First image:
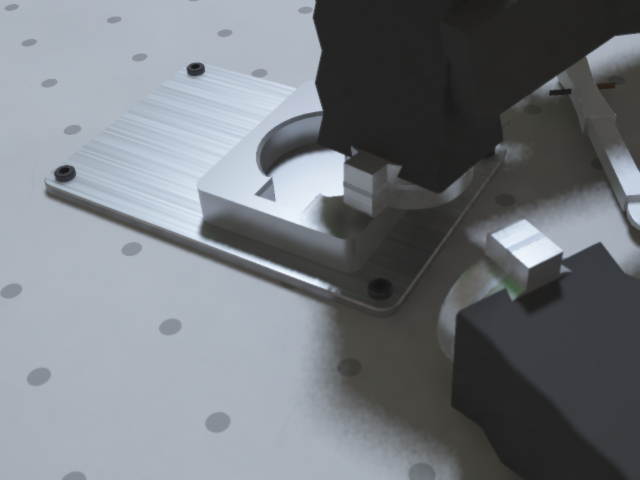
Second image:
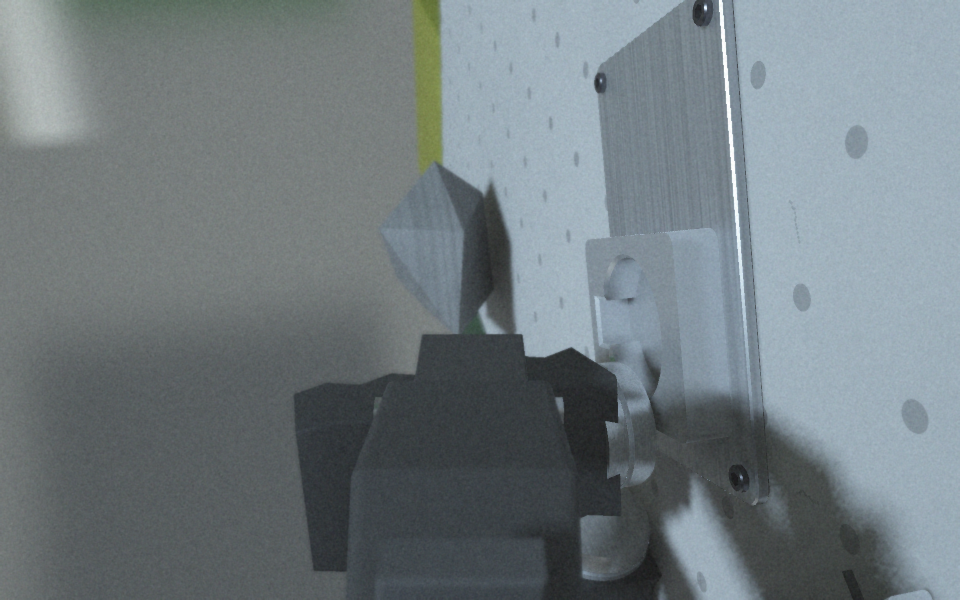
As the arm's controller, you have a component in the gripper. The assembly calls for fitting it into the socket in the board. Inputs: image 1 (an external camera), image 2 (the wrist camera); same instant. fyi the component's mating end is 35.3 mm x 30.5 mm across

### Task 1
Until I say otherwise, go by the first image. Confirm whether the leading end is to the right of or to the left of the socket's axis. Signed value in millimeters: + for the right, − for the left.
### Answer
19.4

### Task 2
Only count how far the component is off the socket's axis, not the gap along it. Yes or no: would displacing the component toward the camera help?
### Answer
No

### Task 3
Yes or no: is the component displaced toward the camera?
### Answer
Yes

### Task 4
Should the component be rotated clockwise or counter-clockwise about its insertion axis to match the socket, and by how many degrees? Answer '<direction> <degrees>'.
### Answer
counter-clockwise 8

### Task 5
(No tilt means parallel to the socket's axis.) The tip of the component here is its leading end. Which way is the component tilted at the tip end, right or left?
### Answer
Left

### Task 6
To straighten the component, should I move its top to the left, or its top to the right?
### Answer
Top to the left

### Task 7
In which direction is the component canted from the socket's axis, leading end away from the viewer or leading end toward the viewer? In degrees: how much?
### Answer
Toward, 3°

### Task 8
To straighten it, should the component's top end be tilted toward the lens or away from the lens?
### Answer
Toward the lens, 3 degrees.

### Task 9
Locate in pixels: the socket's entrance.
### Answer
x=328, y=150

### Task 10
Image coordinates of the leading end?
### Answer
x=408, y=173

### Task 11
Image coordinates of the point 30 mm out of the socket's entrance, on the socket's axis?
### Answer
x=320, y=44

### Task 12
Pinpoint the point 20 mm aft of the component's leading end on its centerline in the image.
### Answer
x=411, y=99

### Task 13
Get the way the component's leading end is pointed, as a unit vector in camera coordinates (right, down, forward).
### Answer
[0.03, 0.78, 0.63]

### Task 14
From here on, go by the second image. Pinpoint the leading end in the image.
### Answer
x=628, y=421

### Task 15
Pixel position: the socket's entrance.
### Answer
x=629, y=328

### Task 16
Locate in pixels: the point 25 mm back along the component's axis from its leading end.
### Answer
x=533, y=438

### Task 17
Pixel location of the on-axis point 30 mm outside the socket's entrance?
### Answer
x=510, y=343

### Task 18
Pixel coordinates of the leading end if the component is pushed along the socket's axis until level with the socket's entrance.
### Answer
x=635, y=420

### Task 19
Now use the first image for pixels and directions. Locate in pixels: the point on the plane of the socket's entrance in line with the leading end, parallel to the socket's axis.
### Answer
x=408, y=178
